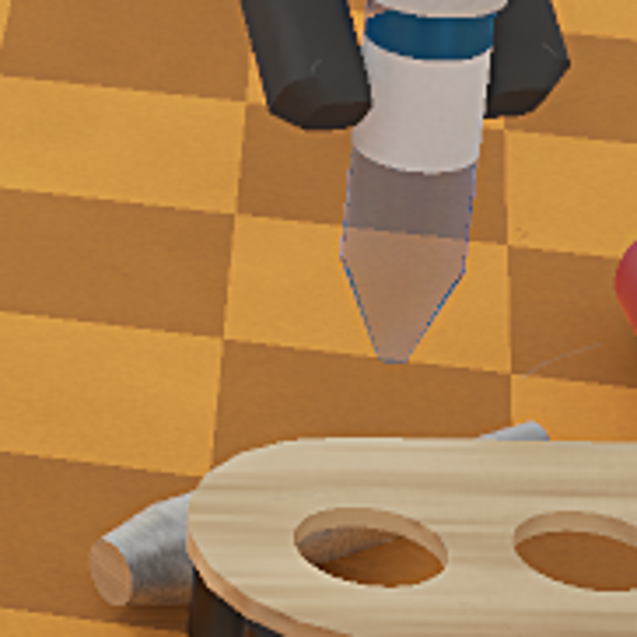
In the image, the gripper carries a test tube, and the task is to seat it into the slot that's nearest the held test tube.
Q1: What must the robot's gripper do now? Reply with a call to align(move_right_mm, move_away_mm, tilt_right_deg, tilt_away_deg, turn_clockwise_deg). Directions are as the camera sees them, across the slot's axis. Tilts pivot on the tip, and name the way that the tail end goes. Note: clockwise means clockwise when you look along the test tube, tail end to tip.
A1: align(0.0, 0.0, 0, 0, 0)
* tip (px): [391, 356]
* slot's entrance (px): [370, 546]
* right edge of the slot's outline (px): [448, 558]
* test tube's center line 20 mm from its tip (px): [415, 140]
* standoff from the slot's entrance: 18 mm
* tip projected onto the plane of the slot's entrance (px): [370, 546]
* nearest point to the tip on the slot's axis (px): [391, 356]
